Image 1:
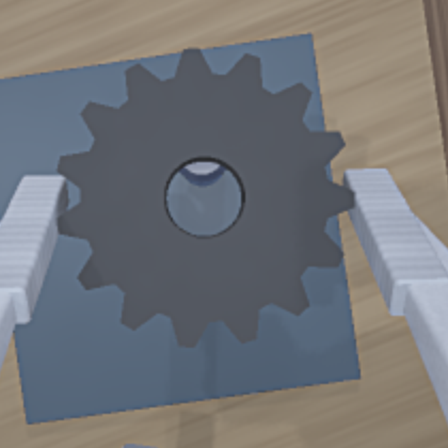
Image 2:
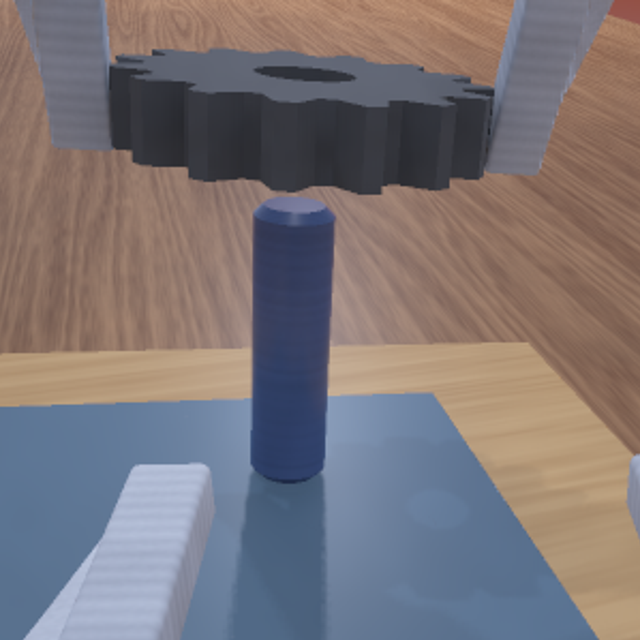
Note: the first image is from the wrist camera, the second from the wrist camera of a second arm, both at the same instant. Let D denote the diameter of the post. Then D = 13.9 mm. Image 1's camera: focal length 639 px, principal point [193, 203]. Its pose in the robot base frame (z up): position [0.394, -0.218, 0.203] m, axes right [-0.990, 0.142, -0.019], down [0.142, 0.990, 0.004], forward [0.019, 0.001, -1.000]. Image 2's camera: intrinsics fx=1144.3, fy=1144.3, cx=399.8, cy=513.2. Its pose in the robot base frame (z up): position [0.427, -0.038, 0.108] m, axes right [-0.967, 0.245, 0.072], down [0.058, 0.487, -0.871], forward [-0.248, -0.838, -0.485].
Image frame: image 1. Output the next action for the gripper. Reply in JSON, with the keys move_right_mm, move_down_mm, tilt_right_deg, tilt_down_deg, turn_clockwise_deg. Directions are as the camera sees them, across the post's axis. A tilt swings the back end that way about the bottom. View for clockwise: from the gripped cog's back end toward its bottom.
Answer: {"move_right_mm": -0.6, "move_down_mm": -10.9, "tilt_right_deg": -1, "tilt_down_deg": 1, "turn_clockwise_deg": 0}

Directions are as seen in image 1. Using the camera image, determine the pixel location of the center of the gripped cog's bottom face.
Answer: [204, 198]

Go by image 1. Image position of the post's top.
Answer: [201, 151]

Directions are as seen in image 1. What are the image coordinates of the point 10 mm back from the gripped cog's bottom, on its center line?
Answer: [204, 197]

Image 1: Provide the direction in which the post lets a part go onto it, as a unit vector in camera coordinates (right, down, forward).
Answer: [0.02, 0.00, 1.00]

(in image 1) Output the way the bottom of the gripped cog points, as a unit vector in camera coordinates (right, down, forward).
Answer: [0.01, 0.02, 1.00]

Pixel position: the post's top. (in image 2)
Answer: [294, 204]

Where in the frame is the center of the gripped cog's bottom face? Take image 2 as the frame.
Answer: [302, 151]

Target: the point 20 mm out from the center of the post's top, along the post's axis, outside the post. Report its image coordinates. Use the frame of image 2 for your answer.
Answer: [298, 79]

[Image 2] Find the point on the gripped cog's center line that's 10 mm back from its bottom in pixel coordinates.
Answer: [304, 83]

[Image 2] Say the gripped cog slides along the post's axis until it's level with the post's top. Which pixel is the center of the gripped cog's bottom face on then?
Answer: [300, 222]

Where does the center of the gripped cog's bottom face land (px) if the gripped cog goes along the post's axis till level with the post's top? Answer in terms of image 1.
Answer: [204, 198]
